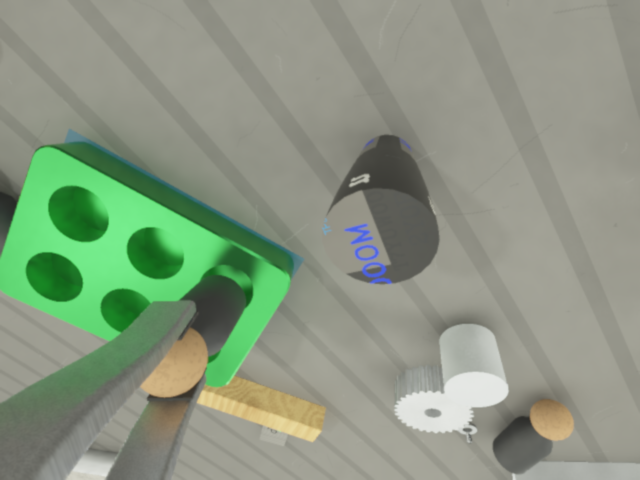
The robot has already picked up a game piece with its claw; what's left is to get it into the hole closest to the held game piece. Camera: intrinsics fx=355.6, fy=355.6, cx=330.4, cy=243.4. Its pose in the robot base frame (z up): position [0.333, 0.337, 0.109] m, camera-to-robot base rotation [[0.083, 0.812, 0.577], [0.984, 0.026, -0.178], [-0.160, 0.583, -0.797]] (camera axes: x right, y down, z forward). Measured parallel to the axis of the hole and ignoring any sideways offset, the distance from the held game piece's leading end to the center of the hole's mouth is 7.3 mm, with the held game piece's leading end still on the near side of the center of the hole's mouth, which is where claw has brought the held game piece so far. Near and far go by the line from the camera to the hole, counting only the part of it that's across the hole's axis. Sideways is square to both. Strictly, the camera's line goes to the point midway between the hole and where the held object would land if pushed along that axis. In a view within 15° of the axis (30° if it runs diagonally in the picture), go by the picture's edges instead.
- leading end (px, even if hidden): (219, 300)
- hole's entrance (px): (226, 290)
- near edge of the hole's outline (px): (238, 268)
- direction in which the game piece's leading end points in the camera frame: [0.00, -0.22, 0.98]
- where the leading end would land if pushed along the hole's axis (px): (223, 293)
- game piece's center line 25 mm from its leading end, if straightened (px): (202, 329)
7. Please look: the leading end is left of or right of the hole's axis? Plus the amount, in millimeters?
0.5 mm left
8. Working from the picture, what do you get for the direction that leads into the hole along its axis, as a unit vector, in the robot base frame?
[0.26, -0.18, -0.95]
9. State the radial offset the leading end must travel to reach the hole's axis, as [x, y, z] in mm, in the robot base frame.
[-1.5, 1.7, -0.7]
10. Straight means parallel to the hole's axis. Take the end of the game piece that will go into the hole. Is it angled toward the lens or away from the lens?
Away from the lens
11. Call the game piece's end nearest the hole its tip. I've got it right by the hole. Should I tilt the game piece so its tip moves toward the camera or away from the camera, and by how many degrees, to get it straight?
Tip toward the camera, 6°
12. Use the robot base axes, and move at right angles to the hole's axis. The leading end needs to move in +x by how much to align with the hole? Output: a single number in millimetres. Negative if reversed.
-1.5
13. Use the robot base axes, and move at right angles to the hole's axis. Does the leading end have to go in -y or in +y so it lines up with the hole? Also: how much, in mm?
1.7 mm +y
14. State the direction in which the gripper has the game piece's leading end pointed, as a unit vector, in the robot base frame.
[0.38, -0.18, -0.91]
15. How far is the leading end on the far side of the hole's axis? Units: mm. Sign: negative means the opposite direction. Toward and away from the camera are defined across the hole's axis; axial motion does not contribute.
2.3
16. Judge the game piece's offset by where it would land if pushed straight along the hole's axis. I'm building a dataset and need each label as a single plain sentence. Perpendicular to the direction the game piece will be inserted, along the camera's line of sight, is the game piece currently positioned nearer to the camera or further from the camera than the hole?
It is positioned further from the camera.
